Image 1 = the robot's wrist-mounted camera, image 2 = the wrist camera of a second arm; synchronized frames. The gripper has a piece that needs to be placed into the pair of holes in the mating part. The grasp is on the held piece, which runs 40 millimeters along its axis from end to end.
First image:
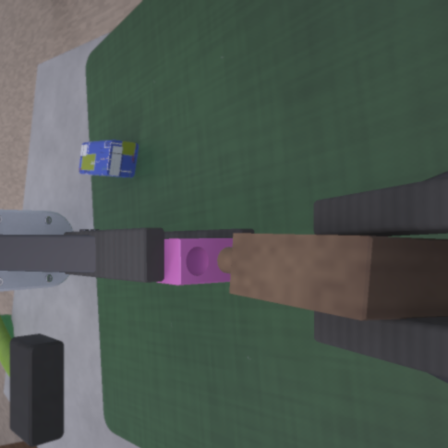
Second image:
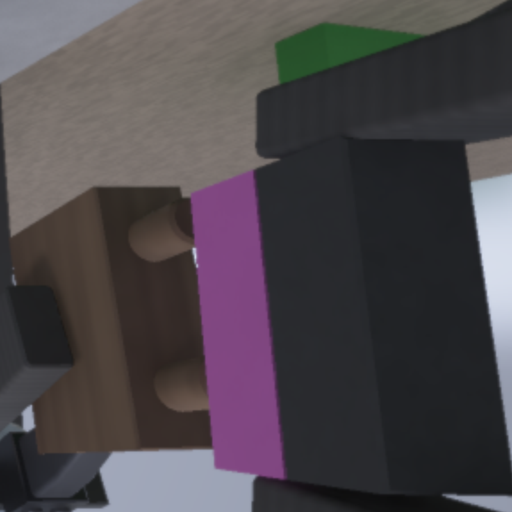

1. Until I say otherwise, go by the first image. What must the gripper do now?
Swing the piece's back end 3° toward the top of the picture and 6° away from the viewer, pivoting on its leading end. Twist it 2° anticlockwise, as seen from its back end. Shift the piece 5.0 mm toward the viewer. Then guide it straight in.
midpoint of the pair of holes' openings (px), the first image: [227, 260]
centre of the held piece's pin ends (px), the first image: [259, 260]
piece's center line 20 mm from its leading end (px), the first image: [334, 267]
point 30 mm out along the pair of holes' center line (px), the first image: [343, 264]
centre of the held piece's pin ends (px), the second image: [211, 297]
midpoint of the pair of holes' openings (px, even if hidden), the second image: [249, 328]
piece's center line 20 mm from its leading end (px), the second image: [123, 323]
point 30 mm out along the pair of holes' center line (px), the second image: [118, 341]
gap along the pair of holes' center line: 6.5 mm
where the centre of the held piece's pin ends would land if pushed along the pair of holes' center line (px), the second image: [245, 291]
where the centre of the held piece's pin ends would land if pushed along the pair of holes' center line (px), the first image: [239, 259]
